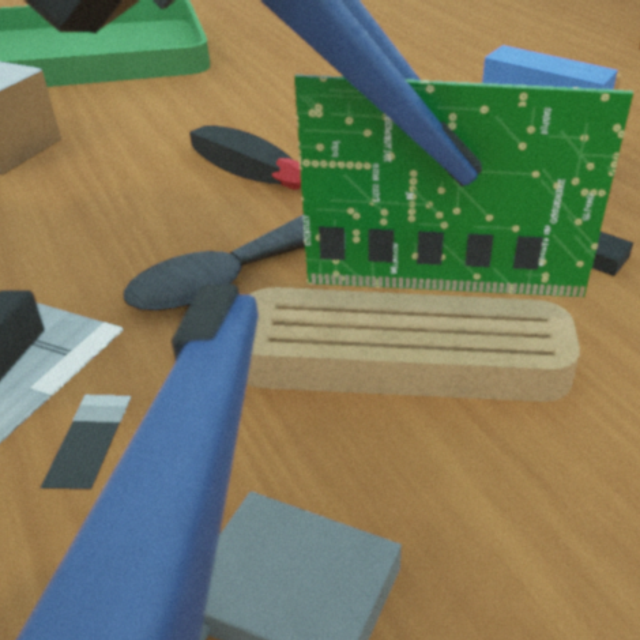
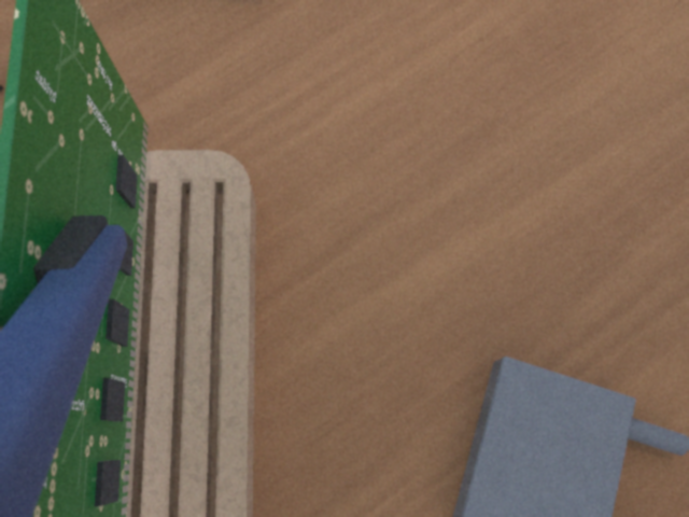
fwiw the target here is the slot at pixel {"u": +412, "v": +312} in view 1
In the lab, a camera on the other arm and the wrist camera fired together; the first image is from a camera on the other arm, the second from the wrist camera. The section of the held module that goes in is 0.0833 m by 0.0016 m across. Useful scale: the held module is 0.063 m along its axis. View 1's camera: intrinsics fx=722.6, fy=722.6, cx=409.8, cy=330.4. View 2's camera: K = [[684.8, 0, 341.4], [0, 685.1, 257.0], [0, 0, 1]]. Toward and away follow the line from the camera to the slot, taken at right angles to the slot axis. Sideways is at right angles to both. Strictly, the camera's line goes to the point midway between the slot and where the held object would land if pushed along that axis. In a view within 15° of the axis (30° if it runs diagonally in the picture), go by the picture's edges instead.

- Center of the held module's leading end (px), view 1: (446, 289)
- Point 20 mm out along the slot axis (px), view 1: (415, 258)
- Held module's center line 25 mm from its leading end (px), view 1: (452, 217)
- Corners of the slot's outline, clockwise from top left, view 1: (282, 304), (542, 316), (543, 320), (281, 308)
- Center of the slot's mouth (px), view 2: (142, 360)
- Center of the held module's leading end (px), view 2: (134, 309)
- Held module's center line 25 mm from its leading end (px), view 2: (96, 282)
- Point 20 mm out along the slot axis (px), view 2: (116, 349)
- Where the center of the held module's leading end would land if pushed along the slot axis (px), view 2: (145, 317)
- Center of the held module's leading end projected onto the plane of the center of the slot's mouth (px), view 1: (443, 314)

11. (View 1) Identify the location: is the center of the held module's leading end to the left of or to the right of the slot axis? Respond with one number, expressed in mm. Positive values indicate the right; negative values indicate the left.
10

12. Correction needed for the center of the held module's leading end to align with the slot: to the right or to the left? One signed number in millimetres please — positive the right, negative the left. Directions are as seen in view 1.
-10

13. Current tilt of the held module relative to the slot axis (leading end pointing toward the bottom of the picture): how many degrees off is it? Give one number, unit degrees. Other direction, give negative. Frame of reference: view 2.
0

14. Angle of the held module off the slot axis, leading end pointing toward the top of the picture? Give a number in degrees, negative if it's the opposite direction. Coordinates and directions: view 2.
0
